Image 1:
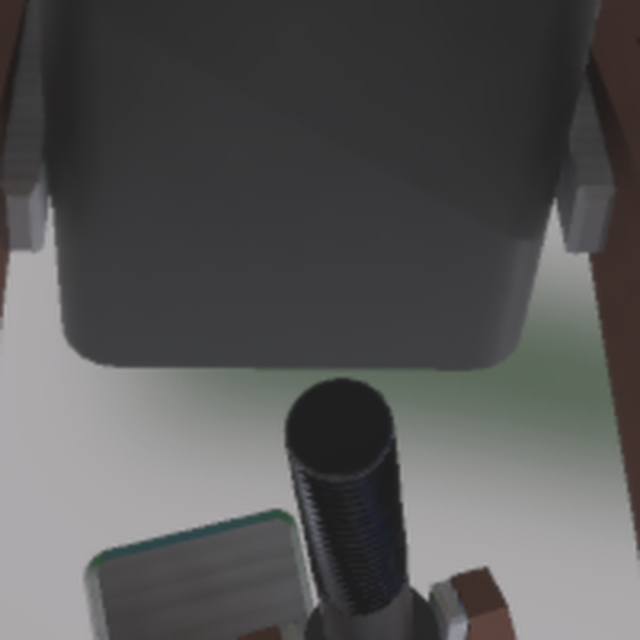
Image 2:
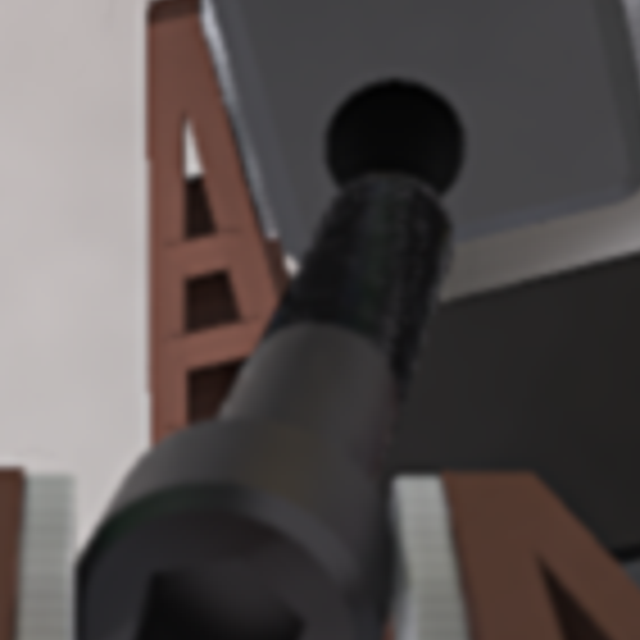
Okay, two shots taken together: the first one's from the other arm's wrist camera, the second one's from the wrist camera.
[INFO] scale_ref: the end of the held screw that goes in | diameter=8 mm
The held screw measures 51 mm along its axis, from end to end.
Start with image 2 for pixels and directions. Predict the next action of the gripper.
Swing the held screw's back end 9° to the right and 5° further from the camera, pivoting on its tip. Move the held screw 0.8 mm to the right and 2.2 mm further from the camera. Then slide it straight in.
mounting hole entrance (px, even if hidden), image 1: (355, 269)
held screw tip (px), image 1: (338, 426)
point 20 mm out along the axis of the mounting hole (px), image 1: (334, 448)
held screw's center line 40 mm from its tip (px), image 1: (369, 629)
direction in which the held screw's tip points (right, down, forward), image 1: [-0.03, -0.64, -0.77]
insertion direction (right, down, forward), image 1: [0.10, -0.72, -0.68]
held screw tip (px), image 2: (388, 236)
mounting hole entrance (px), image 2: (395, 147)
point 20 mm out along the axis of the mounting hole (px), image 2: (404, 264)
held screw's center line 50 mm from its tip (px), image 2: (219, 630)
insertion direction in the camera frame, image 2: [-0.01, -0.46, 0.89]
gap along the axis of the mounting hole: 20.9 mm
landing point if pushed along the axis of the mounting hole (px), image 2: (381, 116)
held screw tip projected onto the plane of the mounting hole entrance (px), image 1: (360, 239)
